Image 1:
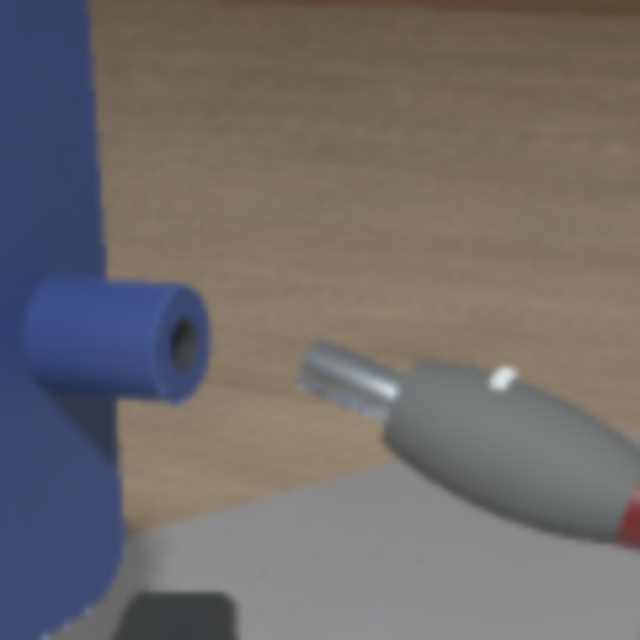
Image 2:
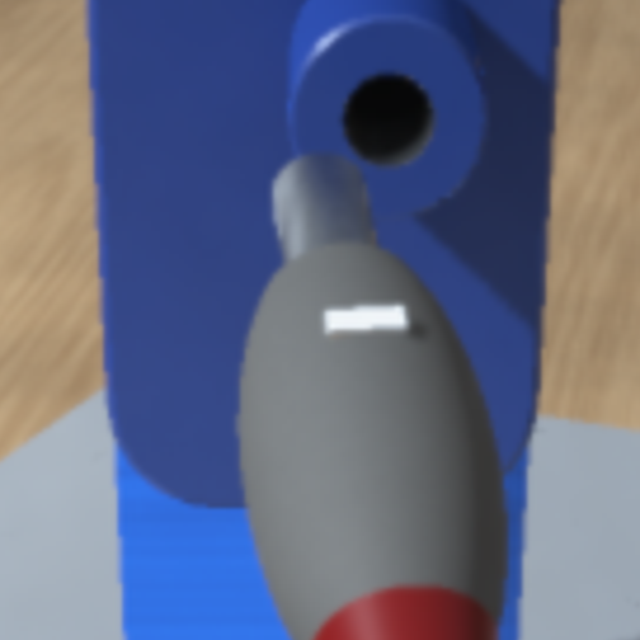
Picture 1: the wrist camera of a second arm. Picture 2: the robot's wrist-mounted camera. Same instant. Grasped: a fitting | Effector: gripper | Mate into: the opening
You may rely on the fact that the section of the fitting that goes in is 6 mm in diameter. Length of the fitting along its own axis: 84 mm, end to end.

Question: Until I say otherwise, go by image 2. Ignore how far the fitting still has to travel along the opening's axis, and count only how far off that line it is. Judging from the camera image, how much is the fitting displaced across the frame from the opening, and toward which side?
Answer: 5 mm toward the left

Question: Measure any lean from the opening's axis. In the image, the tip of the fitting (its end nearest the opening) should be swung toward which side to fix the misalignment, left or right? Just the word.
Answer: right

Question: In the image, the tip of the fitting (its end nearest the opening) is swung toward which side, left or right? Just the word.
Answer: left

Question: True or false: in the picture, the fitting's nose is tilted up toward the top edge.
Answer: True

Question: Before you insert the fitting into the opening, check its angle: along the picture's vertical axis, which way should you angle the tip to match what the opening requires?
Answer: Down

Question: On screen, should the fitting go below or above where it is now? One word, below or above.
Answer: below

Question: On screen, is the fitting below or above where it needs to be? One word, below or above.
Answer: above
